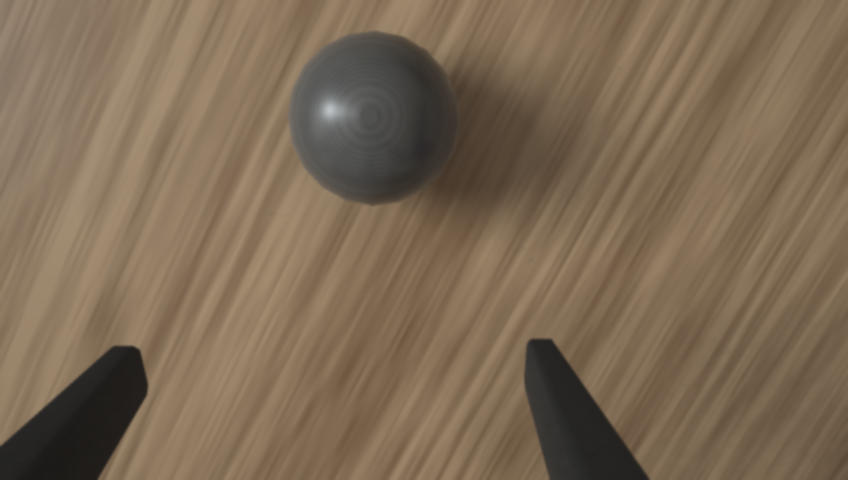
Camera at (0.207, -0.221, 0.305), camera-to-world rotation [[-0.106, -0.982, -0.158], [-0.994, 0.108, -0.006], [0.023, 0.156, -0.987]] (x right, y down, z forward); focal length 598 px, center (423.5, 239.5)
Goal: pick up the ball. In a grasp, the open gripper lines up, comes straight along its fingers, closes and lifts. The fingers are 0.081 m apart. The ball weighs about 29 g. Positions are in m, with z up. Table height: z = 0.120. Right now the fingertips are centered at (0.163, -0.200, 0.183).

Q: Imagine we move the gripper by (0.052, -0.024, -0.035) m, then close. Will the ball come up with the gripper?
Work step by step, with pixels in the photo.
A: Open fingertips: (261, 115) and (575, 113)
Their height above the table: 0.027 m
Way in: clear.
The fingers overlap it by 0.018 m from their tips.
Width at the pads: 0.043 m
Once gripped, the pads press on it about 10° from head-on.
Weight: about 29 g
Center of mass: (374, 120)
The pads can hold that.
Answer: Yes
